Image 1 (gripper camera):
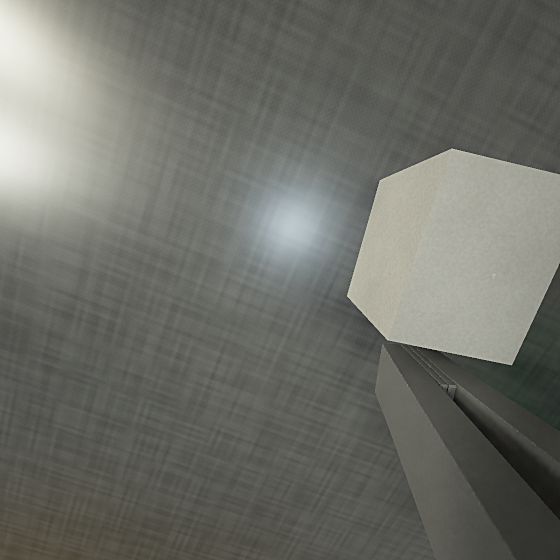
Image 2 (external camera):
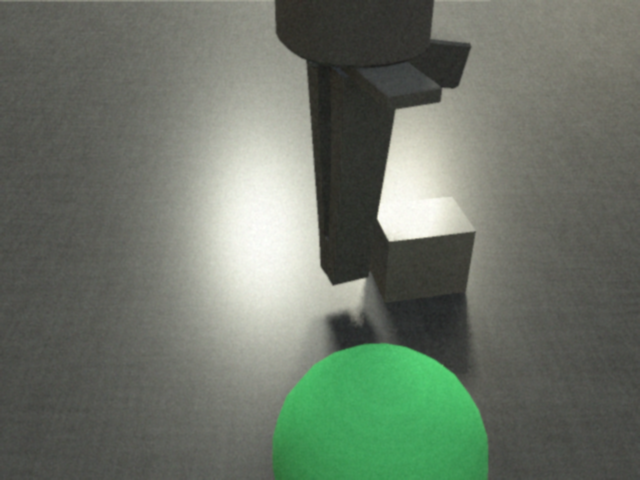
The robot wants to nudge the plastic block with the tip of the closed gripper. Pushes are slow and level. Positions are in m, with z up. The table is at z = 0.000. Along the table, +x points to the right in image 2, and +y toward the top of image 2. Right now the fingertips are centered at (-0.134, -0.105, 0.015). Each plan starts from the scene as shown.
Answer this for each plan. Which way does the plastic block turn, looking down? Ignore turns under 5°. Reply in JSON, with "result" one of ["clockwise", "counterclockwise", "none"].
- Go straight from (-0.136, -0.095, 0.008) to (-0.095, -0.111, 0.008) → {"result": "counterclockwise"}
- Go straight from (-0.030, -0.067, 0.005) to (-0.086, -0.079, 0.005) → {"result": "counterclockwise"}
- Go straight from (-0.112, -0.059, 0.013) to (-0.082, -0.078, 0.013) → {"result": "clockwise"}
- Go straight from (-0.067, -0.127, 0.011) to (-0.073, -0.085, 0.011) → {"result": "counterclockwise"}
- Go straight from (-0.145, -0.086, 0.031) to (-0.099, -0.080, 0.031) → {"result": "clockwise"}
